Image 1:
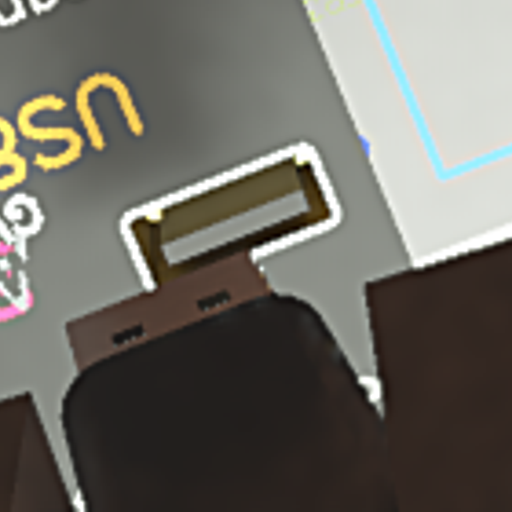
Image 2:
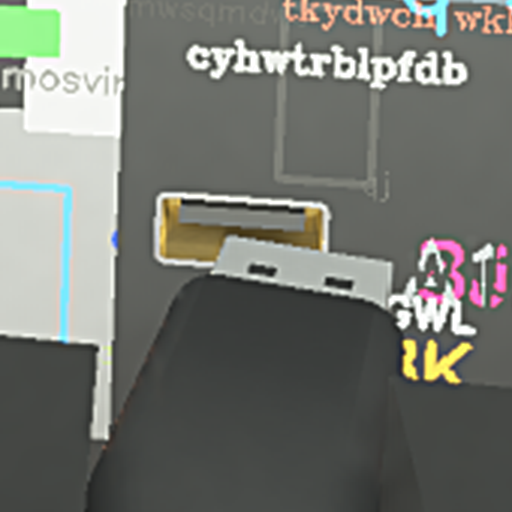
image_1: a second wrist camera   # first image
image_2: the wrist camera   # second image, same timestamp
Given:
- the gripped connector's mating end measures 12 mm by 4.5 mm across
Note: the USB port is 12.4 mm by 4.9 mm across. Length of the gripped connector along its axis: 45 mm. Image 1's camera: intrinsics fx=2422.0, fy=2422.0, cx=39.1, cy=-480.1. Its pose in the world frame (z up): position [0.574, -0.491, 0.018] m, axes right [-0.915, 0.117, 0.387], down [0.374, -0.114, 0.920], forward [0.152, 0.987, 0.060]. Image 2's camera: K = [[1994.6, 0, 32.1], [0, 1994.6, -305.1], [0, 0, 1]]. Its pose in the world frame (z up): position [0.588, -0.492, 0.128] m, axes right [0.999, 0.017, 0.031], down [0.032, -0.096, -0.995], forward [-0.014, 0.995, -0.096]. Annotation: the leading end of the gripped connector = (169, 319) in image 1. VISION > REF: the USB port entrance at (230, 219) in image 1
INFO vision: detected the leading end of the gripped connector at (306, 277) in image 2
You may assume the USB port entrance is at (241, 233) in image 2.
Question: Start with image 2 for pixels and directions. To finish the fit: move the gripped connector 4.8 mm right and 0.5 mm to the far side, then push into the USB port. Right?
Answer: No. That move goes the wrong way. Tilt the gripped connector's rear end 7 deg right, pivoting on its tip. Twist it 3 deg counterclockwise, as seen from its rear end. Move the gripped connector 4.8 mm left and 0.5 mm to the far side. Then guide it straight in.
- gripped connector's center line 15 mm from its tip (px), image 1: (211, 418)
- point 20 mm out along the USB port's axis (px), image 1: (251, 350)
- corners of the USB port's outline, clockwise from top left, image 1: (125, 220), (306, 147), (336, 218), (154, 290)
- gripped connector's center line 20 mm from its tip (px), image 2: (270, 397)
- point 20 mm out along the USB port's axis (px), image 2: (236, 340)
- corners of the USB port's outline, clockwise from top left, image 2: (161, 196), (324, 207), (321, 270), (159, 258)
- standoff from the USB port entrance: 9.8 mm
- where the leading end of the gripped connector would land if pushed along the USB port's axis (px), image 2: (304, 229)
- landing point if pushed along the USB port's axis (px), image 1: (164, 257)
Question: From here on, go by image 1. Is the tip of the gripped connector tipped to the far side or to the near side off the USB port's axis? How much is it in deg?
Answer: 2 deg to the far side
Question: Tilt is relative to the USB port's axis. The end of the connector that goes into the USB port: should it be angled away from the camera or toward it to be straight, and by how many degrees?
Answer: Toward the camera, 2°
